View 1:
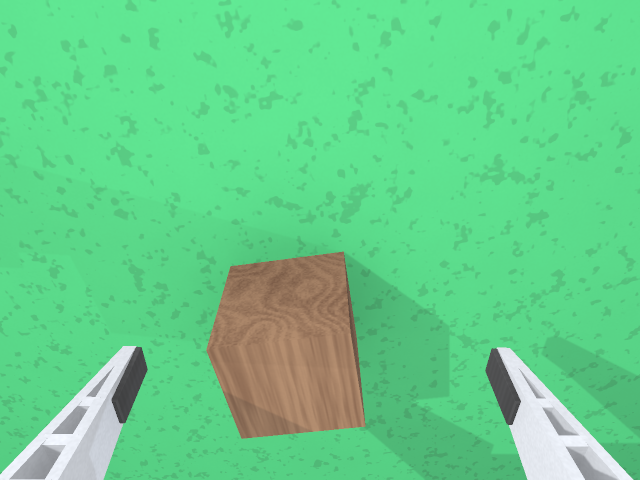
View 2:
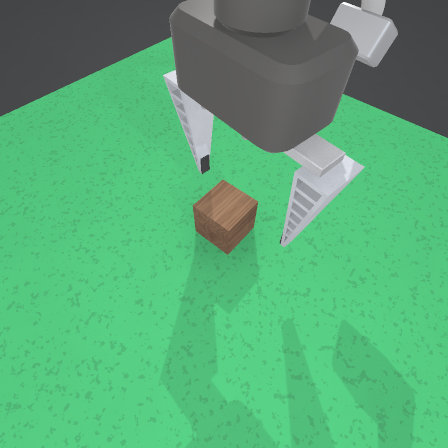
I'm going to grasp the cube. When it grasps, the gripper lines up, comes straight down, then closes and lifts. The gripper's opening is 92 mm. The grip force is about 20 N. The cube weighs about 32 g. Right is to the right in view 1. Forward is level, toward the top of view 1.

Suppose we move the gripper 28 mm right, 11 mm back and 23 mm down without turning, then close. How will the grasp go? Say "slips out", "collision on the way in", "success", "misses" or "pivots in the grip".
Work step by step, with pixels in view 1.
Open fingertips: (260, 329) and (544, 330)
Their height above the table: 14 mm
Way in: a finger hits the cube at (248, 379).
Answer: collision on the way in
